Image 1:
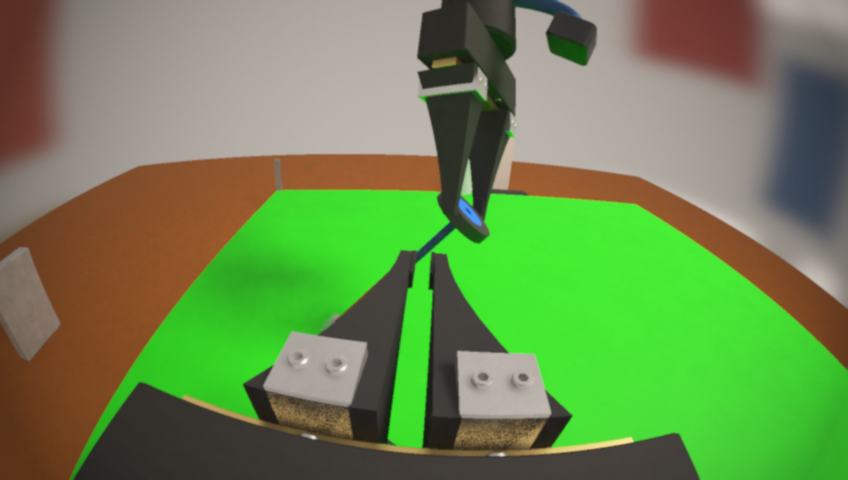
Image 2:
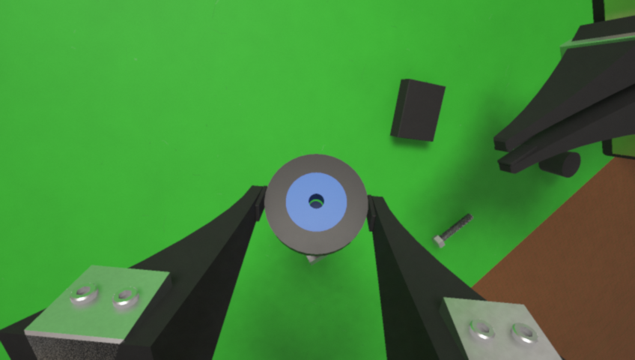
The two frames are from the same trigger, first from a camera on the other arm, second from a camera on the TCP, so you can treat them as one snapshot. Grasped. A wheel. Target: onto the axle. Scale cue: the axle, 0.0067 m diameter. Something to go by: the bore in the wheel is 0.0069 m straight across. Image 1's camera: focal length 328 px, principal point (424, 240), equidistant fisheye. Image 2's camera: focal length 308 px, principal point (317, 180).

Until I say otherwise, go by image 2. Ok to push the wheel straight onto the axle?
Yes. It's lined up and straight, so guide it straight on.
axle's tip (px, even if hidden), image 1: (456, 221)
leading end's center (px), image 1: (458, 219)
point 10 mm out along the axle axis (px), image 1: (466, 212)
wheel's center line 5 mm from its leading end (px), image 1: (463, 214)
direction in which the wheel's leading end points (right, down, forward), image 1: [-0.69, 0.63, 0.36]
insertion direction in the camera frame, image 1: [-0.69, 0.63, 0.36]
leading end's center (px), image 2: (316, 206)
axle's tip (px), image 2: (315, 207)
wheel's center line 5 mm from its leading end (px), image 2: (316, 203)
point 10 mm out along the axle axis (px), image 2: (316, 201)
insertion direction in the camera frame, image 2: [-0.02, 0.34, 0.94]
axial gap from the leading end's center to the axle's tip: 2 mm
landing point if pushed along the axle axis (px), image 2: (316, 207)
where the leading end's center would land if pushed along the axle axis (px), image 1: (456, 221)
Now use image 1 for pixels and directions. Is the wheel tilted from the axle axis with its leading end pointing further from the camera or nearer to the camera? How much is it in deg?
0°
